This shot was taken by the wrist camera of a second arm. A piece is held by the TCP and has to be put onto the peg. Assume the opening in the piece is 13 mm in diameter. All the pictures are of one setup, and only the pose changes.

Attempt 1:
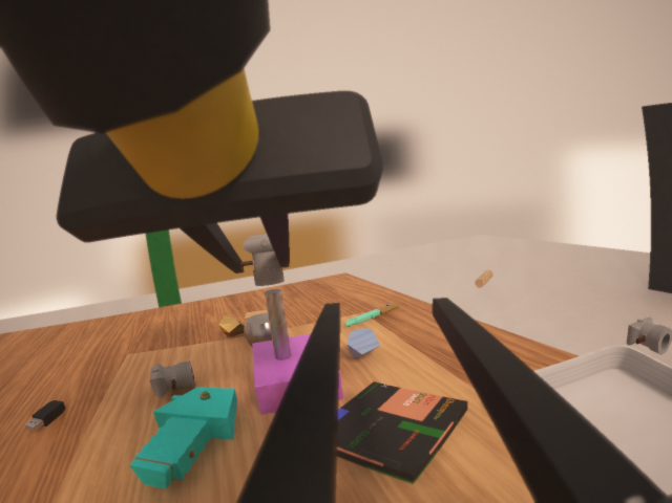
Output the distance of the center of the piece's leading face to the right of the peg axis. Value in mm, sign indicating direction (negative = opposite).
-1
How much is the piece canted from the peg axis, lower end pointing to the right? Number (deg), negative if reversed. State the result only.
0
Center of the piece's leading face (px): (269, 283)
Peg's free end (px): (272, 291)

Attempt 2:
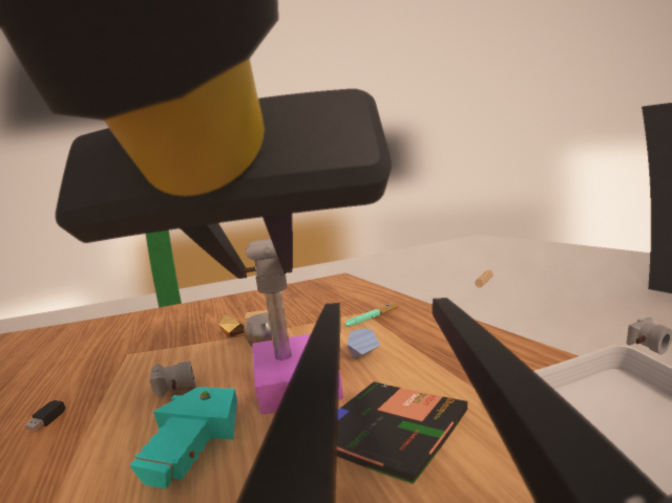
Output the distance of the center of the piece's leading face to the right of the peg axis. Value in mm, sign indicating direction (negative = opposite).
0
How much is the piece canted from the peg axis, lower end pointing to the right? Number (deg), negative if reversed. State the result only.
0
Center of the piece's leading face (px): (272, 289)
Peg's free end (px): (272, 291)

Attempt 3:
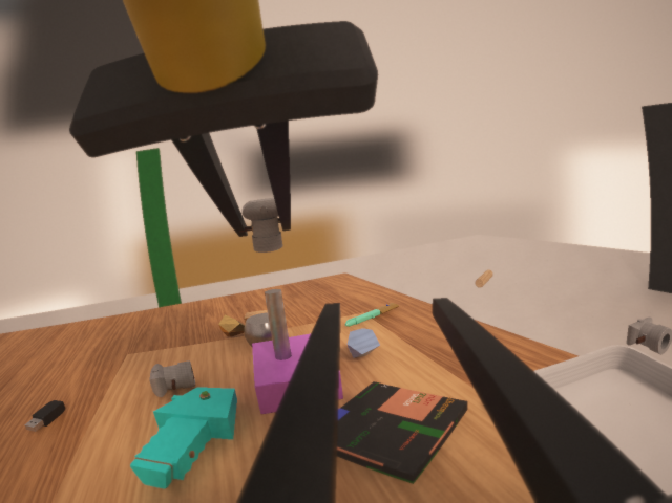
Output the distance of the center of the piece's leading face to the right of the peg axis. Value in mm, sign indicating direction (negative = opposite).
1
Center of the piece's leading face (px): (268, 248)
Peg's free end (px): (272, 291)

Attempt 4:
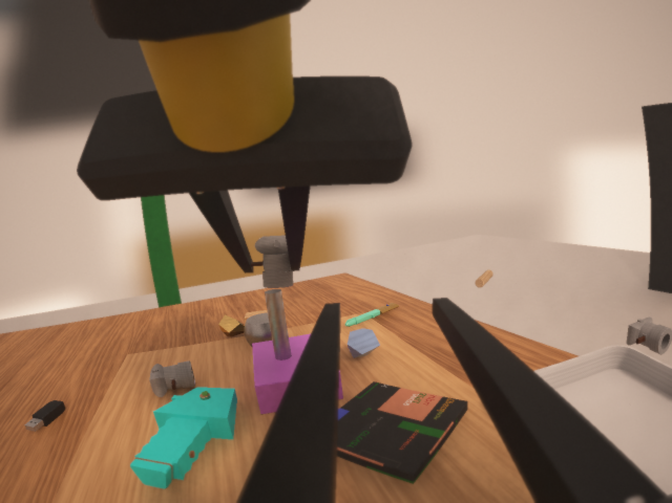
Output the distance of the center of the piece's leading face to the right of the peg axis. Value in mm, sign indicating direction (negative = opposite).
4
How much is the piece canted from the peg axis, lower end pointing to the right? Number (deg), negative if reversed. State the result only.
-5
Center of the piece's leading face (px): (278, 286)
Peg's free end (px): (272, 291)

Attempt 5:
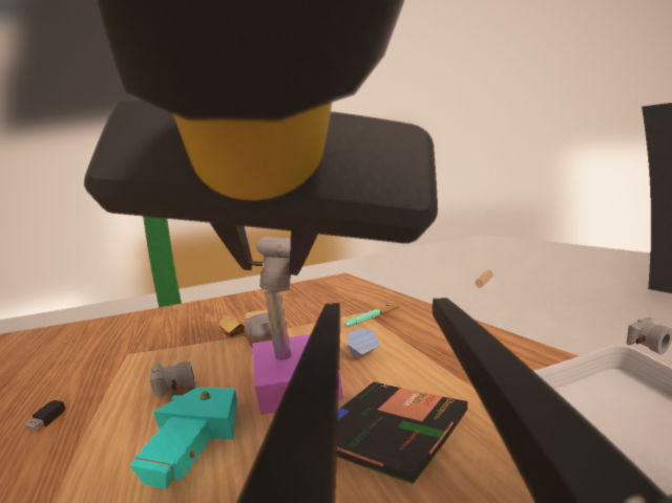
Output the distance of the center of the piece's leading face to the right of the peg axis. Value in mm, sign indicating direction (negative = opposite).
2
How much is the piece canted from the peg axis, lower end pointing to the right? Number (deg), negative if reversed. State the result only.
-13
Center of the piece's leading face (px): (274, 287)
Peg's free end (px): (272, 291)

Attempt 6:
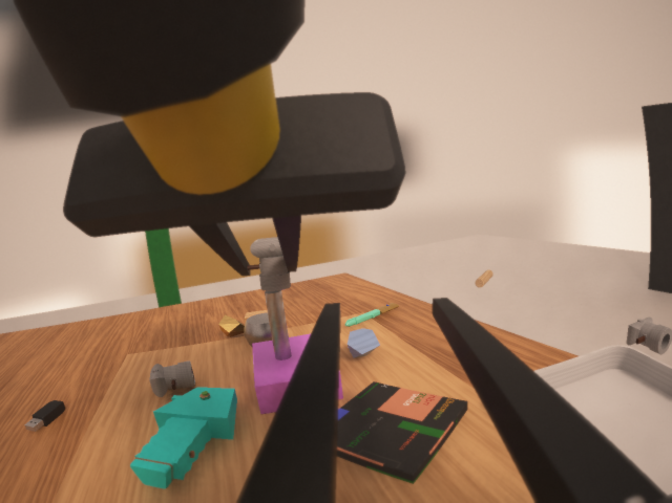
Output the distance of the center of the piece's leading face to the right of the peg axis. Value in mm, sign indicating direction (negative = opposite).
3
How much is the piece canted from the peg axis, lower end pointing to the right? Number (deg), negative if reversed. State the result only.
-2
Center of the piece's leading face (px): (276, 287)
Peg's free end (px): (272, 291)

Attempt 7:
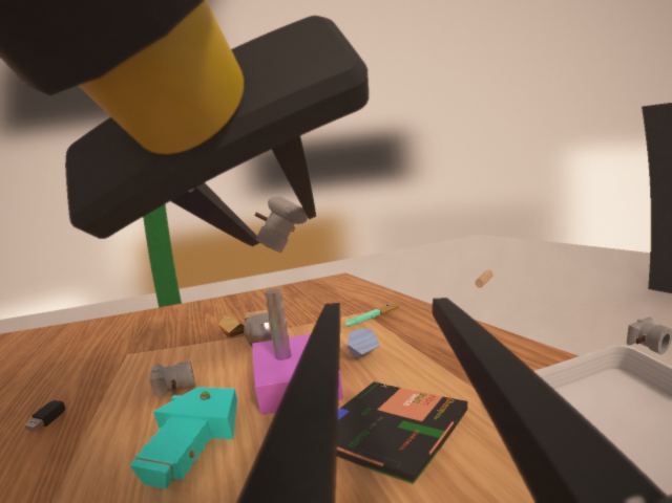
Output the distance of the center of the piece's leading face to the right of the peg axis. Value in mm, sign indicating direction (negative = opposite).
2
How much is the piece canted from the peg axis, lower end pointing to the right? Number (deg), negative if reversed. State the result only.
-35
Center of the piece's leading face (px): (268, 246)
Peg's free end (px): (272, 291)

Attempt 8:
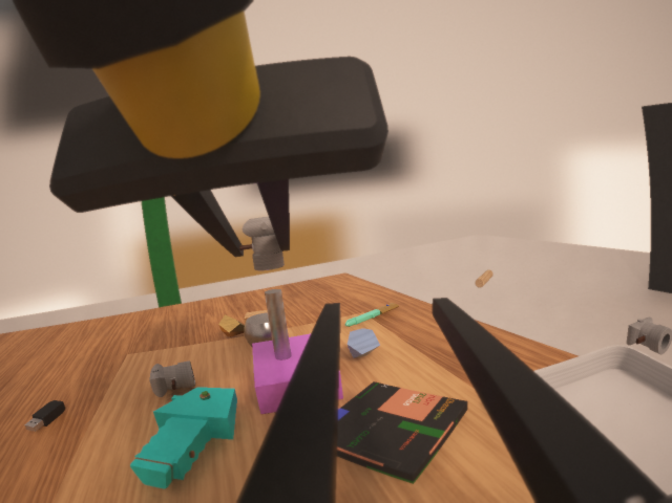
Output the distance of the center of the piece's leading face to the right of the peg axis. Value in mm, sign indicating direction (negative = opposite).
0
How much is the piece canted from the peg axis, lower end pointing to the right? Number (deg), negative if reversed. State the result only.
0
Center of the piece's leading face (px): (269, 267)
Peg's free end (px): (272, 291)
